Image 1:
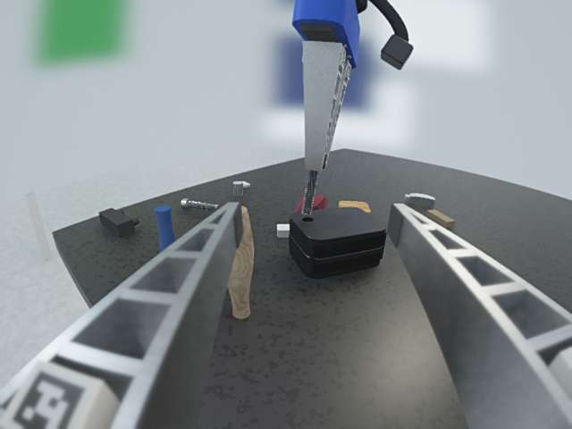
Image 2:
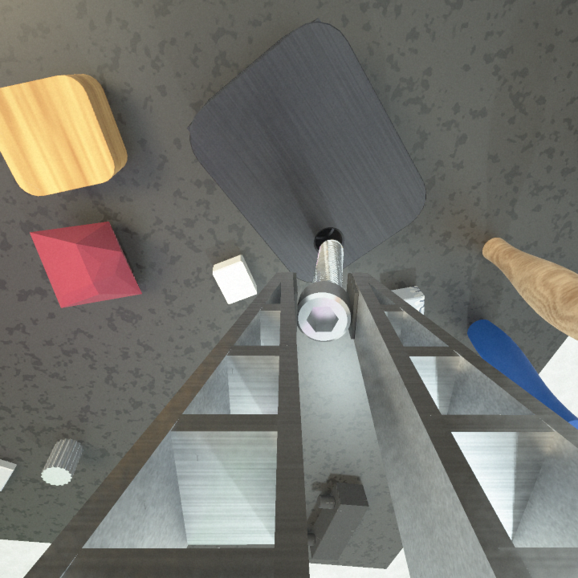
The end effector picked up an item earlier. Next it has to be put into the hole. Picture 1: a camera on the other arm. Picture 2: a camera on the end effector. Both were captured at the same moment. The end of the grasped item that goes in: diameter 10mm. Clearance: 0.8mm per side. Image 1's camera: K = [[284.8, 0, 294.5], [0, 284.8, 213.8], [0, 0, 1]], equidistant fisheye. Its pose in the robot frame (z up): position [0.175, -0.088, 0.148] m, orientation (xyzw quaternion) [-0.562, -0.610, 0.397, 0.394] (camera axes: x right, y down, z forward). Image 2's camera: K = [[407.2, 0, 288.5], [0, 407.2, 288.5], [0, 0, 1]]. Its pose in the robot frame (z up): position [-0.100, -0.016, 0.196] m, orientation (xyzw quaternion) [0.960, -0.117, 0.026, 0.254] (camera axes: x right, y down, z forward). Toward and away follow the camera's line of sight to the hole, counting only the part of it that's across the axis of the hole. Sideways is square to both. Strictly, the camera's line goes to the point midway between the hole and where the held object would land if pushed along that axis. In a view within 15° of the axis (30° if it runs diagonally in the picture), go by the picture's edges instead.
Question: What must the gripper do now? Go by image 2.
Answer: Tilt the item's back end 10° to the right and 11° away from the viewer, pivoting on its tip. Shift the item 0.08 cm to the right and 0.15 cm toward the viewer. Then push it straight in.
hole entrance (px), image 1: (307, 219)
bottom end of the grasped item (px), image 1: (306, 214)
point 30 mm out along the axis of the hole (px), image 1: (309, 189)
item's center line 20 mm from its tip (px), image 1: (309, 193)
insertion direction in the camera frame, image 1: [-0.03, 0.93, 0.37]
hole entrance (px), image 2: (329, 242)
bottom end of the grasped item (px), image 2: (331, 250)
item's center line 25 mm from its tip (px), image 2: (328, 273)
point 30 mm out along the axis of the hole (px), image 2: (345, 274)
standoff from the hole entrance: 0.52 cm
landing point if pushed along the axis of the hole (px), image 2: (329, 245)
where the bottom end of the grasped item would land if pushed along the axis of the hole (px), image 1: (305, 218)
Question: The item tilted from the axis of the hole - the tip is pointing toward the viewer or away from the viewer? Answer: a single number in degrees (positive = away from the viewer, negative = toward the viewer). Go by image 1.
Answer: -13
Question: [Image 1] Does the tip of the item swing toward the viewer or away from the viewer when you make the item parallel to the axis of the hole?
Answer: away
